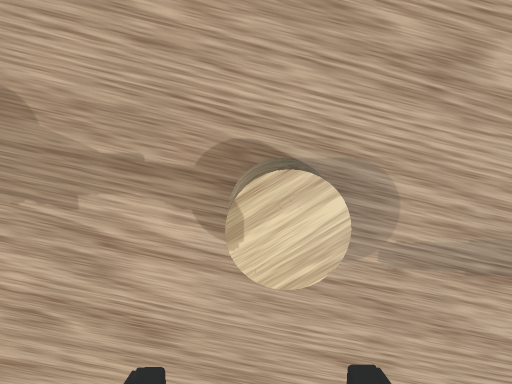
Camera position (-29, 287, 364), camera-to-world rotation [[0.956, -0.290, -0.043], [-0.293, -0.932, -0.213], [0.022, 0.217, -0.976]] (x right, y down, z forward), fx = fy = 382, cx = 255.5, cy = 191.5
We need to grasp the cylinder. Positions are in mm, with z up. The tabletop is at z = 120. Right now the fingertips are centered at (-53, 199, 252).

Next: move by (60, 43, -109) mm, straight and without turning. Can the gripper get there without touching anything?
No
